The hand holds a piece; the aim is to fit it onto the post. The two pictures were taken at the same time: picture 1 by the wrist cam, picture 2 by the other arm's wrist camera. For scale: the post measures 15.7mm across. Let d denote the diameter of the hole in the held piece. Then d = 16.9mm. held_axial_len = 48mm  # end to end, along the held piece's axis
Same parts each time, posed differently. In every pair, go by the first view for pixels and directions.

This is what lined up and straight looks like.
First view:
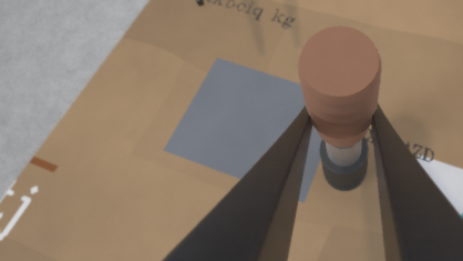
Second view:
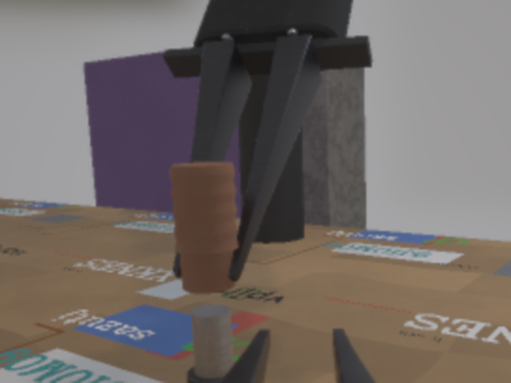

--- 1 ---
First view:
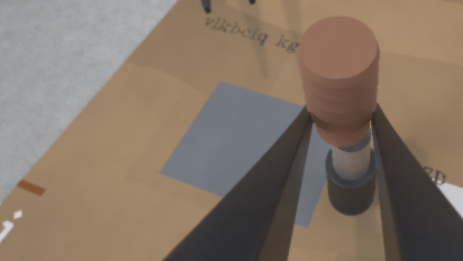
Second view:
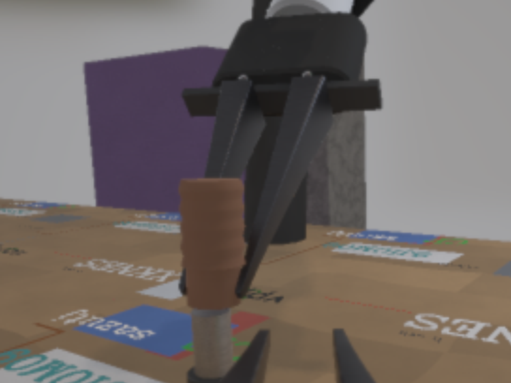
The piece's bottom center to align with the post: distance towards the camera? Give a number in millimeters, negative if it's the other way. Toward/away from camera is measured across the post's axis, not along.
+3

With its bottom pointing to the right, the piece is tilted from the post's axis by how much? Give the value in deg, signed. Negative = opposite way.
+1

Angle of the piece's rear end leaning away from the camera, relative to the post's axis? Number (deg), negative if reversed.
-3
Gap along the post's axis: 4 mm

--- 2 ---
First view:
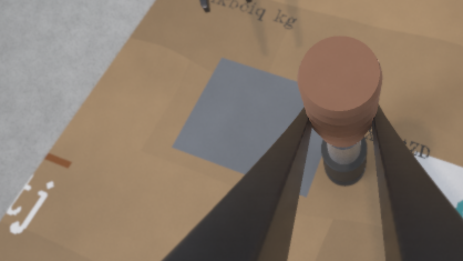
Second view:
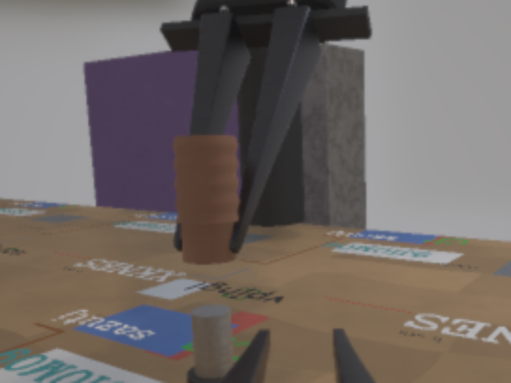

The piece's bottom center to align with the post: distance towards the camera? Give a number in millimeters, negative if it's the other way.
-2

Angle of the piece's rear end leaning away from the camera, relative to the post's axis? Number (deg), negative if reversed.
-3
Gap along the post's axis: 20 mm

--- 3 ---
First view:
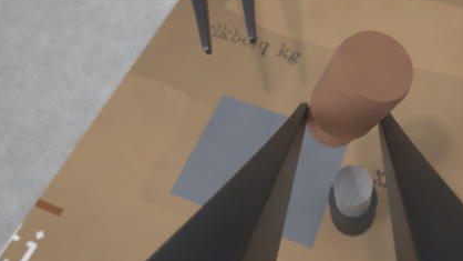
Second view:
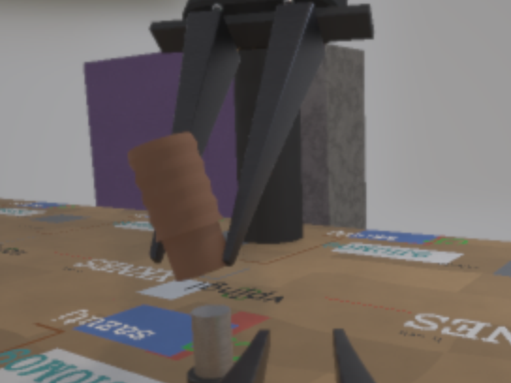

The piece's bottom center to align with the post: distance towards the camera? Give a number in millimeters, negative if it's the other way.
+19

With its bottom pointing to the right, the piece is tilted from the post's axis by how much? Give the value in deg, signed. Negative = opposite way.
-18

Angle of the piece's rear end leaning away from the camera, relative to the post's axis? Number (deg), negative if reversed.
-2
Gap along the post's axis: 21 mm

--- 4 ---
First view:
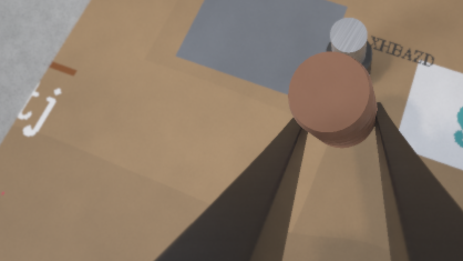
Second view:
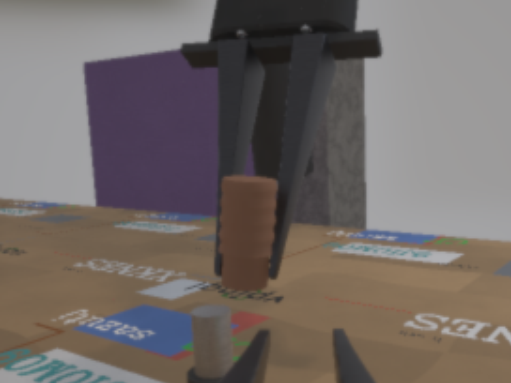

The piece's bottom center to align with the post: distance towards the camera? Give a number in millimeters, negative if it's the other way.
-35

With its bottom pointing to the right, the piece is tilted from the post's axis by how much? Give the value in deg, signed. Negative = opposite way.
+6

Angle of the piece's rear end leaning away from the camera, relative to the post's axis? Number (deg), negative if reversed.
0
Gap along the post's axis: 1 mm

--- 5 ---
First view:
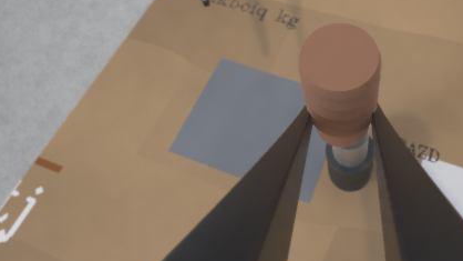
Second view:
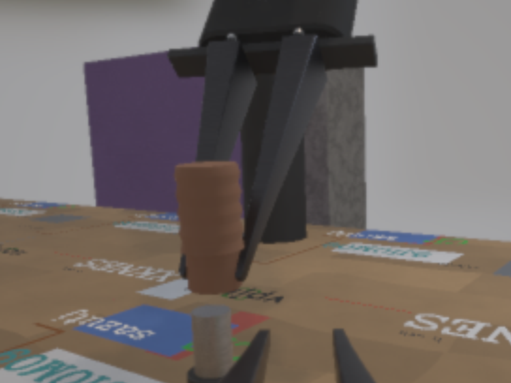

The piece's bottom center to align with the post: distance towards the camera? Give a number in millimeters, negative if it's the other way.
0

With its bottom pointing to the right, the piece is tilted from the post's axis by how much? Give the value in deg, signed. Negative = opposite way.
0

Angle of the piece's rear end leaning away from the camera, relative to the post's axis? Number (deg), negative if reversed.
+2
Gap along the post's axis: 10 mm
